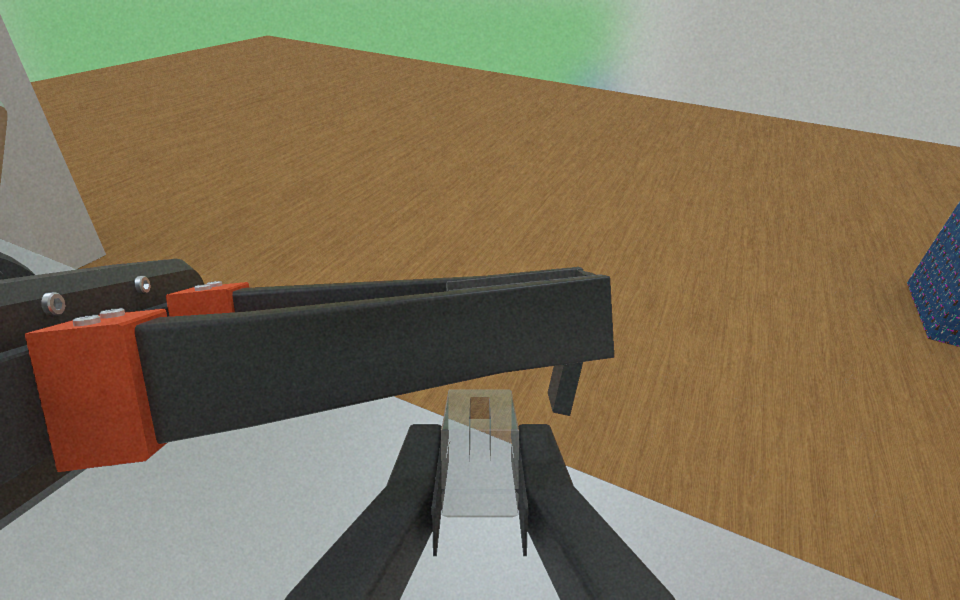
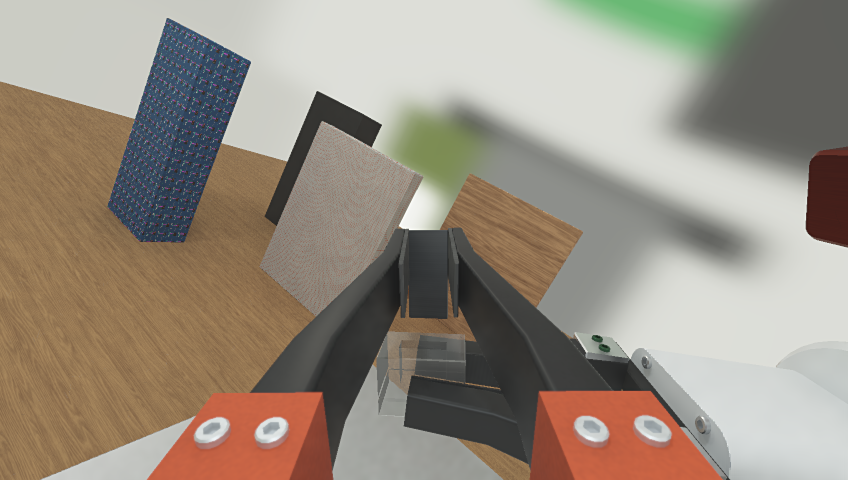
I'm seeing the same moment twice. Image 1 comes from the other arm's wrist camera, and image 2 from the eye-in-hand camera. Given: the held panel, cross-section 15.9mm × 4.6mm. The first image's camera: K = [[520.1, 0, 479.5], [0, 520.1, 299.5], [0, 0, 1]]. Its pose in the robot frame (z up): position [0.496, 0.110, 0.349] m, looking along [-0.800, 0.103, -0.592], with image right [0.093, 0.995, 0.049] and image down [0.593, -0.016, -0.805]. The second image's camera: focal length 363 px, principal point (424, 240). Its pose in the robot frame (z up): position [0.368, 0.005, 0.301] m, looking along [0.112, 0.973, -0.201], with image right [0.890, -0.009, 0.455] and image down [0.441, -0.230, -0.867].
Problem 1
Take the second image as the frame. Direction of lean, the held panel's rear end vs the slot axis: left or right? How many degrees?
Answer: right, 1 degree
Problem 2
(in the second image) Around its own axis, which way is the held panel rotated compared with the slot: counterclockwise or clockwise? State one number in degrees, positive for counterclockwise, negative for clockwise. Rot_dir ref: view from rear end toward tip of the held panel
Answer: -3
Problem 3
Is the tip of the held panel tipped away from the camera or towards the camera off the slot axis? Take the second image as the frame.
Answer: towards
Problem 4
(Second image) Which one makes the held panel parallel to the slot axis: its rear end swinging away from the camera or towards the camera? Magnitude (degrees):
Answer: towards, 12 degrees
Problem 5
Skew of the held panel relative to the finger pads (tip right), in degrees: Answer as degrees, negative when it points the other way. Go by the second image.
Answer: -1
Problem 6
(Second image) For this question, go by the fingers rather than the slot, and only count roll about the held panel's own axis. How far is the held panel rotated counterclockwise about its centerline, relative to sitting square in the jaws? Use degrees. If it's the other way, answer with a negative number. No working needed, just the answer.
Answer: -8
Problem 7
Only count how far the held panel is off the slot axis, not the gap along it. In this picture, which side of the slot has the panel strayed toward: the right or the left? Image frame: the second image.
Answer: It has strayed toward the right.
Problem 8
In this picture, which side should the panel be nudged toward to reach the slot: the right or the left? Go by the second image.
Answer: It should be nudged toward the left.
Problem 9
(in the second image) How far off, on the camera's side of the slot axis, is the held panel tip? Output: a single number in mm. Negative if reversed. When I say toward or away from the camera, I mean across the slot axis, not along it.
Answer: -21.1
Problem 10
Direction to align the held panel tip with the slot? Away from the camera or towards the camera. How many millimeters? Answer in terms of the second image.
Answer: towards, 21.1 mm
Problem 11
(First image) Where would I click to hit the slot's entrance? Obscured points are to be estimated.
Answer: (479, 407)
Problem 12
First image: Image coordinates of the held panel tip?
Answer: (558, 404)
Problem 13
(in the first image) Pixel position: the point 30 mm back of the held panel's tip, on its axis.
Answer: (583, 297)
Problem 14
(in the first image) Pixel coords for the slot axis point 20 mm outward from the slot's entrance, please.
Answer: (479, 335)
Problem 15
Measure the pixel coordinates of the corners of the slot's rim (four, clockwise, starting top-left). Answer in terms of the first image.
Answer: (470, 396), (489, 396), (490, 418), (469, 418)
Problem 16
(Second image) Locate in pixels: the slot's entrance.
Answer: (423, 344)
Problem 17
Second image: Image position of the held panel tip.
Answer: (428, 317)
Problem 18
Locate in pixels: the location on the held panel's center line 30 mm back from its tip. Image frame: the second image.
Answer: (428, 245)
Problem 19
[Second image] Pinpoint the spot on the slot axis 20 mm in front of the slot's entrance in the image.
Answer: (422, 293)
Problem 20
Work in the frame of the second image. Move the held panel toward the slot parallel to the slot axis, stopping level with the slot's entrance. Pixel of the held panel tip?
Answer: (428, 319)
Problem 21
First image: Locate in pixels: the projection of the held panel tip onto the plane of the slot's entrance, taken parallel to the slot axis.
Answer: (557, 407)
